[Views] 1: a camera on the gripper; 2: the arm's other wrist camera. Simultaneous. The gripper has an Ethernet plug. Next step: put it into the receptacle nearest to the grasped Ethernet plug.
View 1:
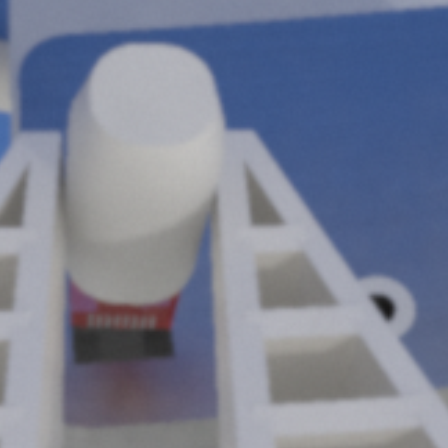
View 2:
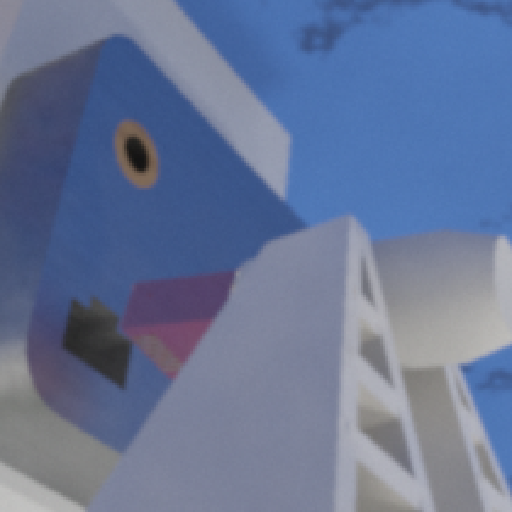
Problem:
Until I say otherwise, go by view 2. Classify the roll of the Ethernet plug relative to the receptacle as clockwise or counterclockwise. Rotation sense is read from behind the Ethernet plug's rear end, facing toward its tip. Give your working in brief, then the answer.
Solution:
Across its tip, its midline runs from (142, 362) to (160, 302)
Matched to the receptacle, that would run from (144, 363) to (158, 301)
So it's rolled about 5° clockwise
Answer: clockwise
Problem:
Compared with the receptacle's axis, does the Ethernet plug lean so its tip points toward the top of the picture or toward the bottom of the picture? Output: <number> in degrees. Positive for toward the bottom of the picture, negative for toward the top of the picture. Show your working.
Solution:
Tip at (151, 331)
30 mm back along its center line: (378, 307)
If it were straight, that would be at (370, 276)
The difference has a component of 31.5 px toward the bottom of the picture
At about 9.13 px/mm, that's 31.5 / 9.13 = 3.5 mm
Its rear end leans asin(3.5 / 30) = 7° that way, so its tip points toward the top of the picture
Answer: -7
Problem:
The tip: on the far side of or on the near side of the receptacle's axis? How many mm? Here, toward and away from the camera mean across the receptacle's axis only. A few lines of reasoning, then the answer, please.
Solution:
View 2: tip at (151, 331), receptacle at (98, 344)
View 1: tip at (120, 302), receptacle at (122, 335)
Let g be the gap along the axis, d the offset away from view 2's camera, and s the offset downward in view 2
s ≈ -0.1 mm
In view 2 it looks 6.7 mm out along the axis: 0.78 g + 0.63 d = 6.7
In view 1 it looks 0.0 mm across the axis (right is positive): 0.79 d + 0.62 s = 0.0
Solving: g = 8.5 mm, d = 0.1 mm
Answer: 0.1 mm to the far side
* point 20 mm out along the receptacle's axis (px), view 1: (117, 255)
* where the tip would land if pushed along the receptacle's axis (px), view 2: (98, 343)
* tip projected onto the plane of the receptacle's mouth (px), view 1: (122, 334)
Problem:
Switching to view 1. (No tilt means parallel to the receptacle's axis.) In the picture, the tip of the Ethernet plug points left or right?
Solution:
left
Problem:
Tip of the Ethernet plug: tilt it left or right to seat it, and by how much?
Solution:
Right by 5°
